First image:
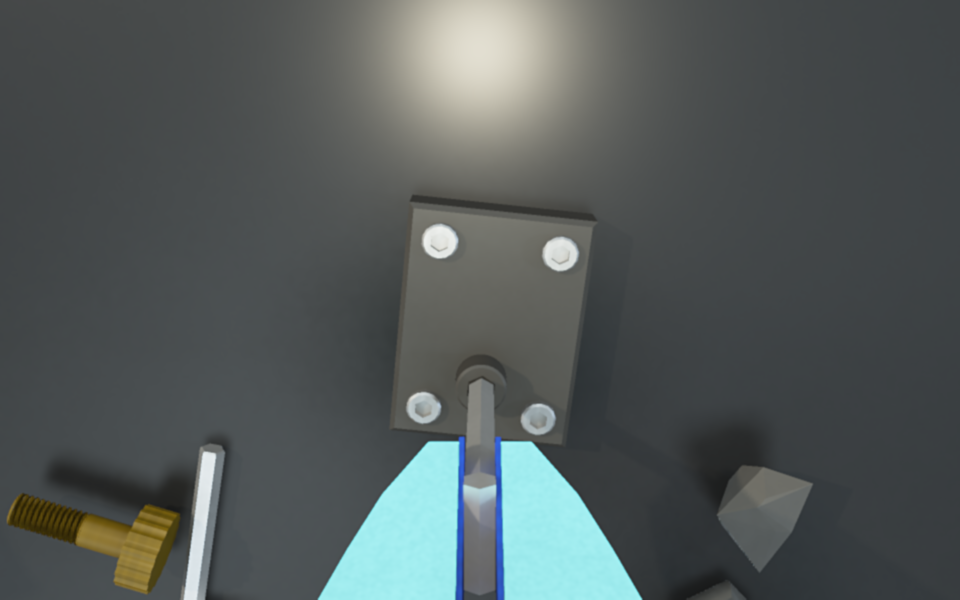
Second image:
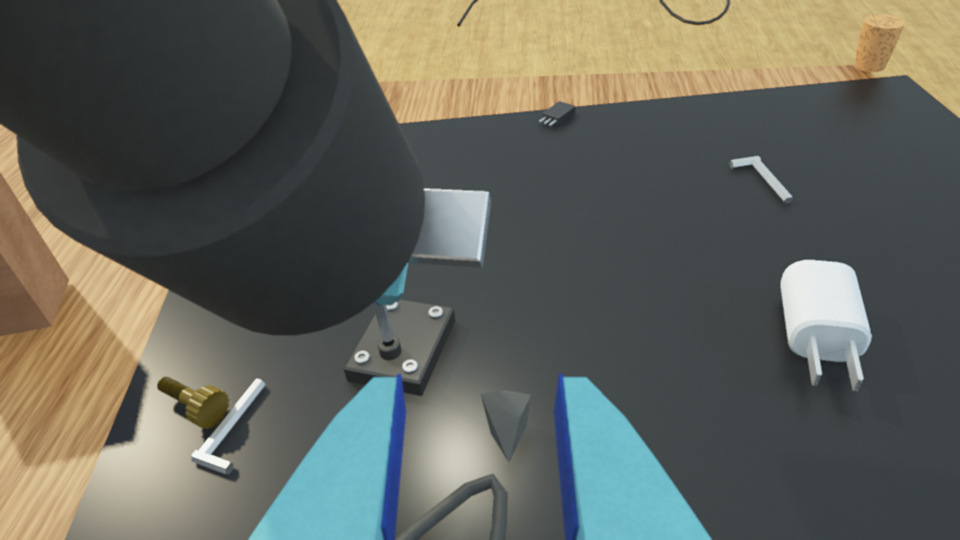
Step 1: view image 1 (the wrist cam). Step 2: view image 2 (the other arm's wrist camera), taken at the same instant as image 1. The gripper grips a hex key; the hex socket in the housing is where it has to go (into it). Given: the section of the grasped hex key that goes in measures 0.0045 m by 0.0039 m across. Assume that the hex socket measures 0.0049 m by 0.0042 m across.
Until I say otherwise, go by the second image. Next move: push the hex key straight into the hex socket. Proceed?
Not yet. Twist the hex key 6 degrees clockwise, as seen from its back end. Then push it straight in.
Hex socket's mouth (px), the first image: (481, 390)
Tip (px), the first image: (481, 390)
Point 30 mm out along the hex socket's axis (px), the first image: (481, 475)
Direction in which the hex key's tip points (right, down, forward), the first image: [0.01, -0.27, 0.96]
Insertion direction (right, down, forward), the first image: [0.00, -0.27, 0.96]
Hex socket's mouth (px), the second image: (388, 342)
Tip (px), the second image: (388, 338)
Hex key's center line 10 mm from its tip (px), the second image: (383, 319)
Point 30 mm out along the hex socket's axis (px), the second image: (374, 282)
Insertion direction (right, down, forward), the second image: [0.07, 0.75, 0.66]
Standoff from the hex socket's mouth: 1.6 mm
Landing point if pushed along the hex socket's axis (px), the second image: (388, 341)
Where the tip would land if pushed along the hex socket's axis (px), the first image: (481, 387)
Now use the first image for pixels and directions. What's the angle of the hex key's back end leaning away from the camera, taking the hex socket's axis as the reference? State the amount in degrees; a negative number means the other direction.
0
